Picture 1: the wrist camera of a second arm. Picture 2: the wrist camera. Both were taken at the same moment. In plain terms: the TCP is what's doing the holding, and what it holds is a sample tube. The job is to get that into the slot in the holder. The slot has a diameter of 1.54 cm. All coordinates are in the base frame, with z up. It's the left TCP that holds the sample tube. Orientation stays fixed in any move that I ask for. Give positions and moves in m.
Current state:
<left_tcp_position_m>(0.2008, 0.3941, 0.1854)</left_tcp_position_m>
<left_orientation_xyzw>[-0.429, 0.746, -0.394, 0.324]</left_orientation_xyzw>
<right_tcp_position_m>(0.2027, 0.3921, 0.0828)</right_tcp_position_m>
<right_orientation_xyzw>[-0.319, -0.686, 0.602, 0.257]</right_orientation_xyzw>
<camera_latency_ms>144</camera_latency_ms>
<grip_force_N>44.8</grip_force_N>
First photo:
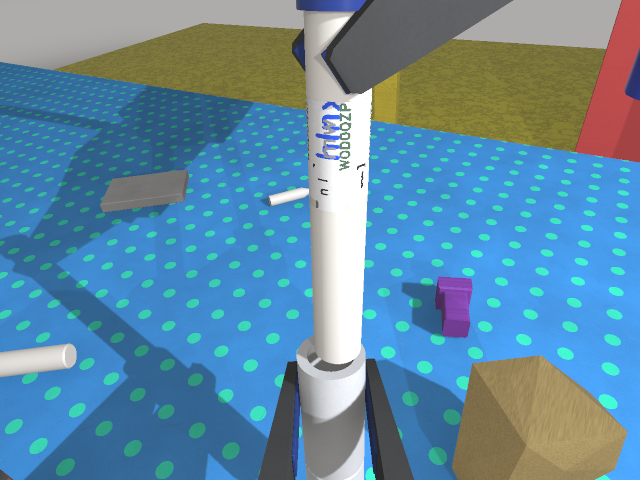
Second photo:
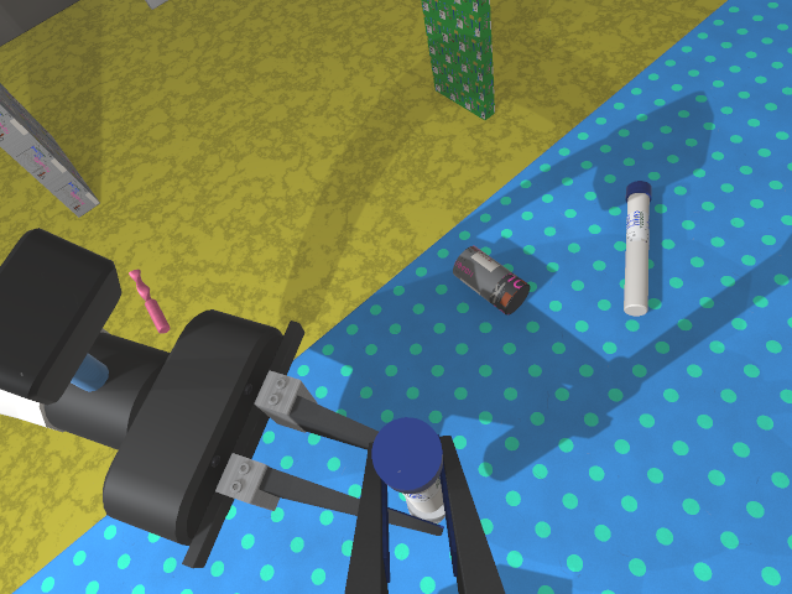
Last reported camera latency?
144 ms

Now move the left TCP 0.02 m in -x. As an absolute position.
(0.1808, 0.3941, 0.1854)
